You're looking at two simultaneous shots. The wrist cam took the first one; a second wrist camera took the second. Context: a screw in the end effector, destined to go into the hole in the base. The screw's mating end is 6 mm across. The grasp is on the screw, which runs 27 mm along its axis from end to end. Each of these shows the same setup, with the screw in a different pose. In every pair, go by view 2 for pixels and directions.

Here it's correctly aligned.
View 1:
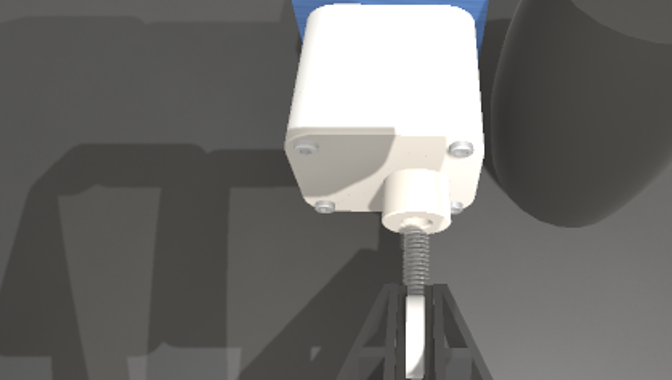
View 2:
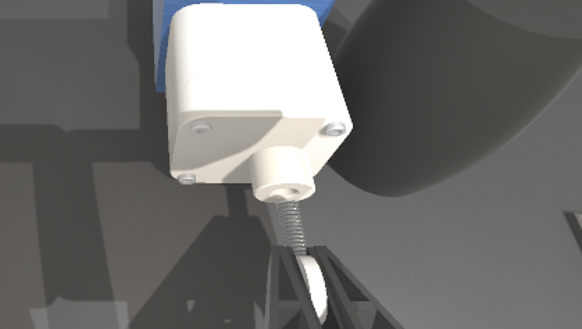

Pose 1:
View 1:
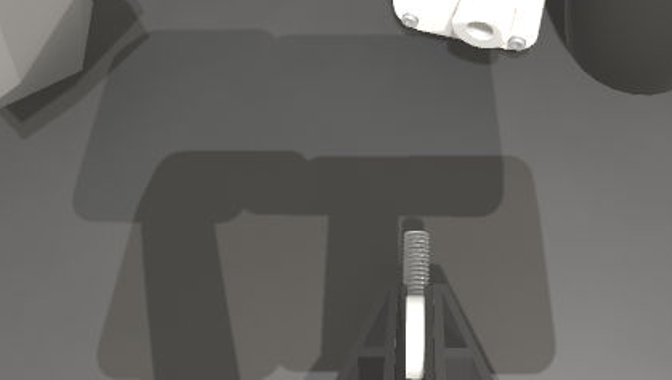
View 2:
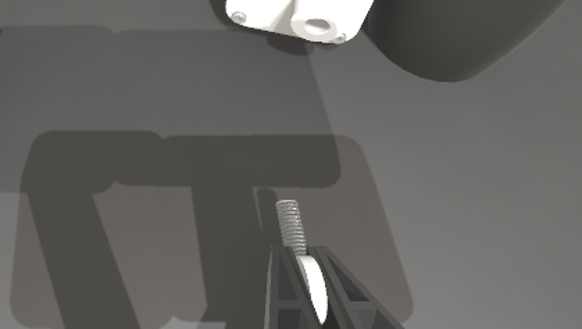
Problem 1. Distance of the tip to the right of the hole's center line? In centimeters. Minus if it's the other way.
-0.41

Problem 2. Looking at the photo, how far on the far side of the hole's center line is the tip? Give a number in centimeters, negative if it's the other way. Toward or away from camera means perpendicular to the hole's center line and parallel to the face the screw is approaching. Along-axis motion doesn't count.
1.17
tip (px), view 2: [286, 203]
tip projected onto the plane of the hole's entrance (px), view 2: [301, 47]

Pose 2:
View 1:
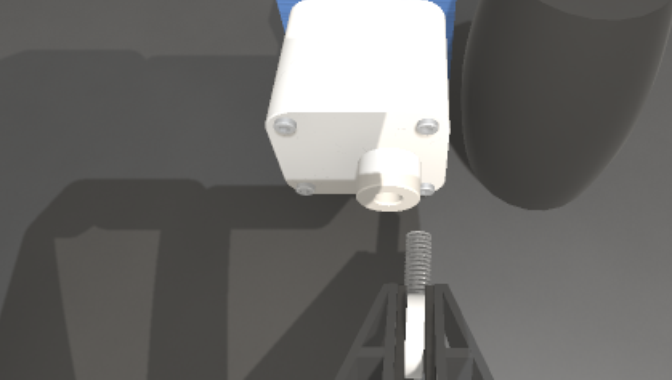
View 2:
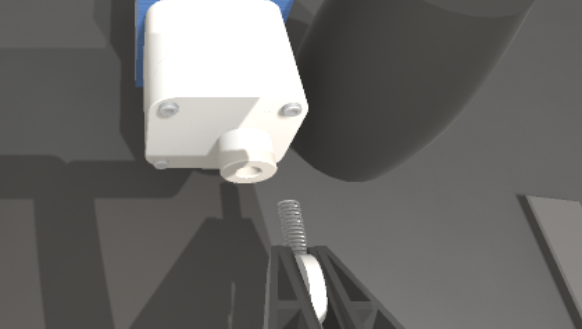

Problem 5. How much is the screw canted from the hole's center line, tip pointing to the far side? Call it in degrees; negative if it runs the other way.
1

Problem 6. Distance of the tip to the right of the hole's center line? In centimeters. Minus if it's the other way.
0.90

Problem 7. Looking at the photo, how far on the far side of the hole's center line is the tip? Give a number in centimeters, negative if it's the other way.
-0.27
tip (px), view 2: [288, 203]
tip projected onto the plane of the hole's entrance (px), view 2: [279, 164]

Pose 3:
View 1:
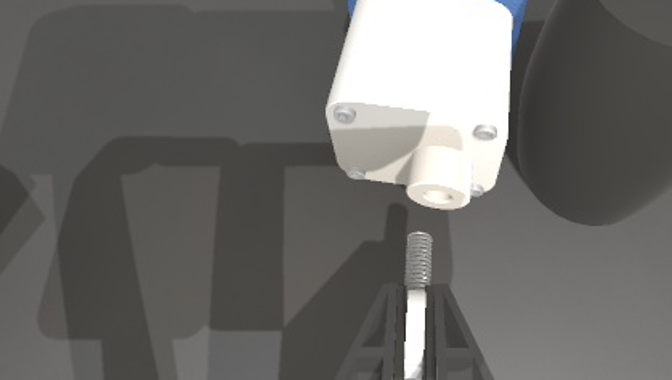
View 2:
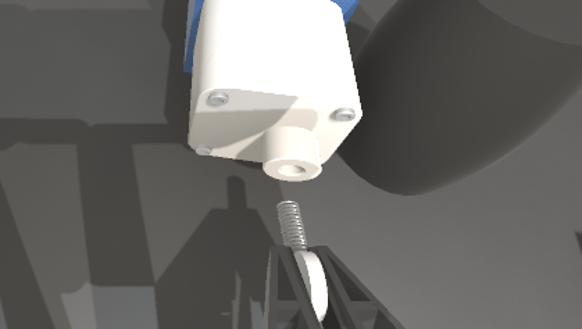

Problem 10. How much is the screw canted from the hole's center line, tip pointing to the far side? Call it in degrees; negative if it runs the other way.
7

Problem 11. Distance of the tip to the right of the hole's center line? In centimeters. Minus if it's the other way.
-0.19

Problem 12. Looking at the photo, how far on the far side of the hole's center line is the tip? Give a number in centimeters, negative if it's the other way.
-0.43
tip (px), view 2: [287, 205]
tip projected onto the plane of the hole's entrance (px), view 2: [284, 164]

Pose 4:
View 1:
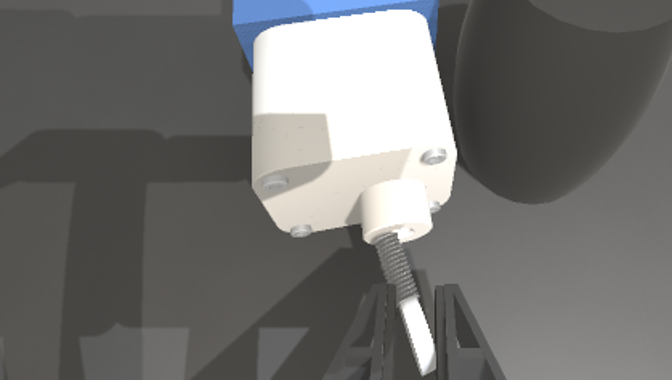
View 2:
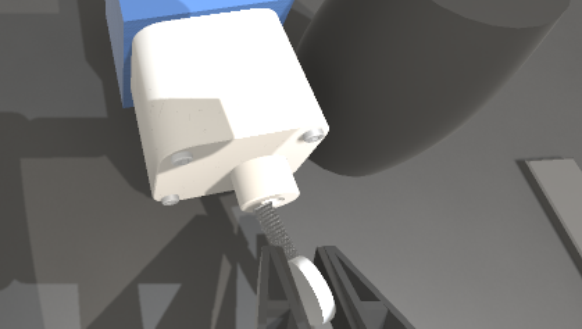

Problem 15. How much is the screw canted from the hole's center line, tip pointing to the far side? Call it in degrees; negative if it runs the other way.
-7

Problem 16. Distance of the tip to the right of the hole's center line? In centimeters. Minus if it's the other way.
-0.23

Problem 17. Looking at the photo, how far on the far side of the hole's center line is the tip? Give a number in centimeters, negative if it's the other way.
-0.27
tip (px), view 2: [262, 205]
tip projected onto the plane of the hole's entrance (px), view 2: [261, 202]
